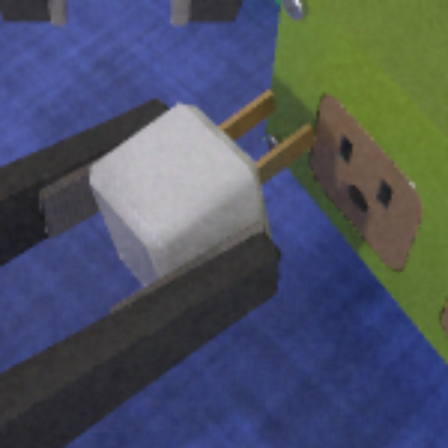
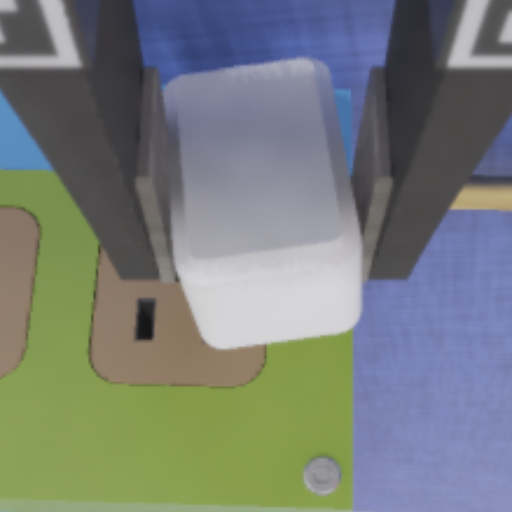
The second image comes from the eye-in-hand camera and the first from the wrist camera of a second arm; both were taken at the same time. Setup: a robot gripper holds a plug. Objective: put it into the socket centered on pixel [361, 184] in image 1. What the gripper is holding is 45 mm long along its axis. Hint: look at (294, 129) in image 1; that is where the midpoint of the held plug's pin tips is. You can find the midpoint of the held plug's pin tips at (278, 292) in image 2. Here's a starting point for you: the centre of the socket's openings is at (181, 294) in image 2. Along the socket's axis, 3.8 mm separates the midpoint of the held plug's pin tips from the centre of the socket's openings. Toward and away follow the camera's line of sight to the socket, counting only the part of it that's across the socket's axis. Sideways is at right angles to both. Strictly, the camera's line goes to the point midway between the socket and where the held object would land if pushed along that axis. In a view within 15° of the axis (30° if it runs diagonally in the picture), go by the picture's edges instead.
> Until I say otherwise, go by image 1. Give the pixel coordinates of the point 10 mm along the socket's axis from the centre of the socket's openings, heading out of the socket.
(323, 206)
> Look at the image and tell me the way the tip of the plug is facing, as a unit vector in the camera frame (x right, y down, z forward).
[0.80, -0.53, 0.27]
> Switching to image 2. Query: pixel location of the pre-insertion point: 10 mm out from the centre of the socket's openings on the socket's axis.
(176, 275)
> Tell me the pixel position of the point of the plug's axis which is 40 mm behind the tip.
(257, 174)
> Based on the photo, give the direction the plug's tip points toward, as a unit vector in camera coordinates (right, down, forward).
[0.09, 0.46, 0.88]
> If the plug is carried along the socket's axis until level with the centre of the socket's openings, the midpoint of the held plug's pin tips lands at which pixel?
(278, 299)
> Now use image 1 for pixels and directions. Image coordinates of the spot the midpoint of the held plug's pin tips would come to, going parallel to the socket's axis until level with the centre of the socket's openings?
(308, 122)
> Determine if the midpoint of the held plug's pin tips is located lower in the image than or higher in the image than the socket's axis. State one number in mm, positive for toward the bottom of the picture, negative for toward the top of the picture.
-17.0
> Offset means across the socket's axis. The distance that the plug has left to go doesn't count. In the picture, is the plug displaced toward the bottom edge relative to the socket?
No
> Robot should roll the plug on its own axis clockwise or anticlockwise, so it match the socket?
clockwise
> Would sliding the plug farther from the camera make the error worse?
Yes
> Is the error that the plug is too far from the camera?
Yes
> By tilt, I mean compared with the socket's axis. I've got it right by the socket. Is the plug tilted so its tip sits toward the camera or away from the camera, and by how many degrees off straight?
Tip toward the camera, 3.3°
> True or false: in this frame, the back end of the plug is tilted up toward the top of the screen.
False
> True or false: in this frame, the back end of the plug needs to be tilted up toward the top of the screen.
True
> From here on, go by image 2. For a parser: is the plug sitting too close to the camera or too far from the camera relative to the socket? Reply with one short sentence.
It is too close to the camera.
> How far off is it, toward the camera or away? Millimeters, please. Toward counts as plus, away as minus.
+2.9 mm
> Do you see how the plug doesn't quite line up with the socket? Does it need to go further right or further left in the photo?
It needs to go further left.
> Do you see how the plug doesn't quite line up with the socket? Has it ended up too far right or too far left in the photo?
It's ended up too far right.
